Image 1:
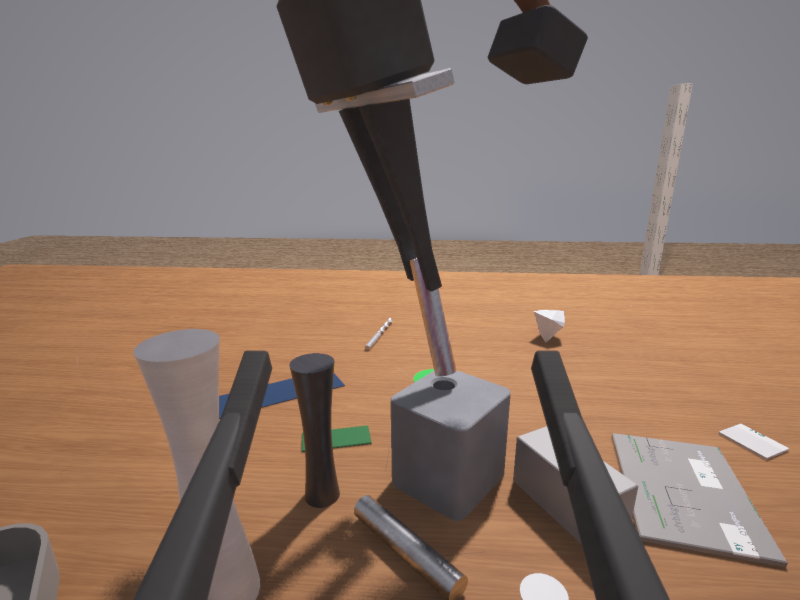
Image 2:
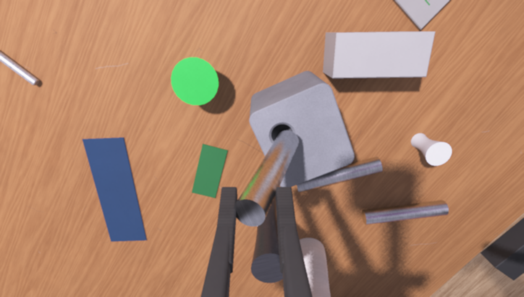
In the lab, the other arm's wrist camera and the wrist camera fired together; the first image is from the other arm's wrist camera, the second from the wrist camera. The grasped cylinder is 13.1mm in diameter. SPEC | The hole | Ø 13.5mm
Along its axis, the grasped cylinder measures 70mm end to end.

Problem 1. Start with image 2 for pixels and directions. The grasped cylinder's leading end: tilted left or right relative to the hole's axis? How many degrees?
right, 18°

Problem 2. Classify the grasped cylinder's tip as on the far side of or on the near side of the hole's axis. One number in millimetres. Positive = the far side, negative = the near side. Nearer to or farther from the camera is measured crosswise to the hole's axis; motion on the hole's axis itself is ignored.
1.2

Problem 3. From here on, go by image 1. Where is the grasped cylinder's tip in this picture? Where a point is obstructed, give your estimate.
(445, 372)

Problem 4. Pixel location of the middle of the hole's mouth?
(444, 383)

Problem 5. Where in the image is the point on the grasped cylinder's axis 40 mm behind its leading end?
(431, 308)

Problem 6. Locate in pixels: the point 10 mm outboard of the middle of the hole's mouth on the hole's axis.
(444, 368)

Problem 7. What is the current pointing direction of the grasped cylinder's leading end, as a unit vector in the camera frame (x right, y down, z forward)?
[0.22, 0.97, 0.10]

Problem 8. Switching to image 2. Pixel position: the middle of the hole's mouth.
(282, 135)

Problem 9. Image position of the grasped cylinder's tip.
(287, 140)

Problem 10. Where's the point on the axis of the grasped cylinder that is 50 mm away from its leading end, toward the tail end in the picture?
(263, 185)

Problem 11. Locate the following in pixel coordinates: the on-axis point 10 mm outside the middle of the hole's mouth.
(283, 140)

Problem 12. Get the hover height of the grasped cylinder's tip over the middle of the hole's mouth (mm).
8.5 mm

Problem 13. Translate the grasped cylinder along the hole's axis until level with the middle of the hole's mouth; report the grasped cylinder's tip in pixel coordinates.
(286, 136)

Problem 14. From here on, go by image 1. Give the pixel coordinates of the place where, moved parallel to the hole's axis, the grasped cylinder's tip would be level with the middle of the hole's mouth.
(445, 385)
